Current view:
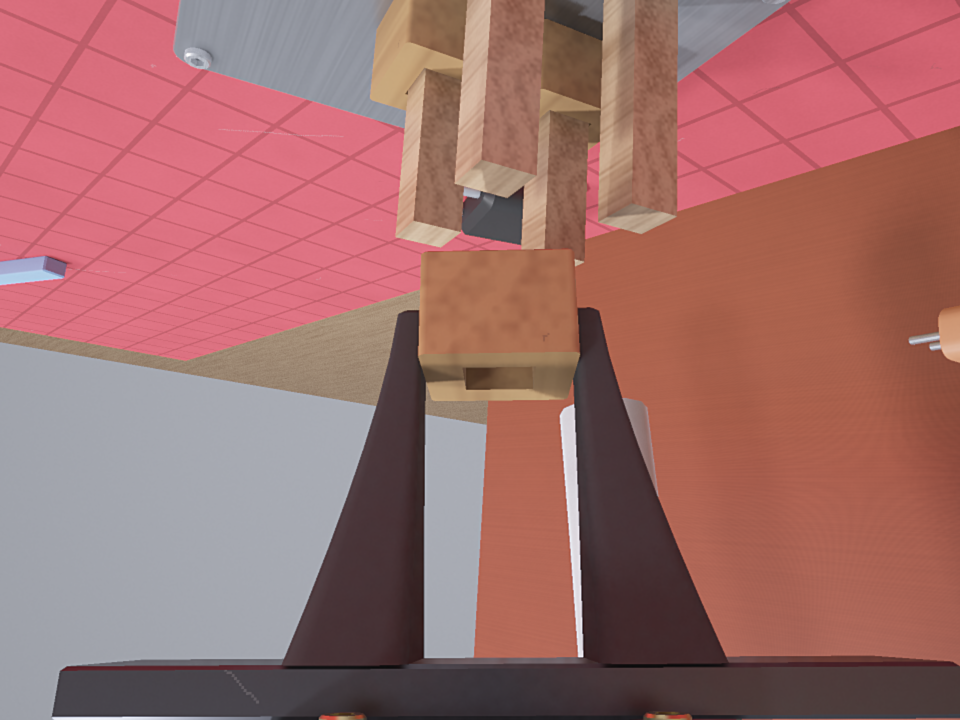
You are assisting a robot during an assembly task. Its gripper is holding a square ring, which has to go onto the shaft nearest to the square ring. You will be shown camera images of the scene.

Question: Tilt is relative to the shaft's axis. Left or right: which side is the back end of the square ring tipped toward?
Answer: Right
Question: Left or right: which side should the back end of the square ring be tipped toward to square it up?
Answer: Left
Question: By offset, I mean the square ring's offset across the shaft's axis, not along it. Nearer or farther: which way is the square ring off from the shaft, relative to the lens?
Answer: Farther
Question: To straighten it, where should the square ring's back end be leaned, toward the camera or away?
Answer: It should be leaned away from the camera.
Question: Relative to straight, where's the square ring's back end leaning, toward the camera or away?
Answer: It's leaning toward the camera.
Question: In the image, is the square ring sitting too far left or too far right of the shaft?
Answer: Right
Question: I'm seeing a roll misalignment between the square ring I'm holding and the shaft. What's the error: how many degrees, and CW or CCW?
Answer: 28° CCW
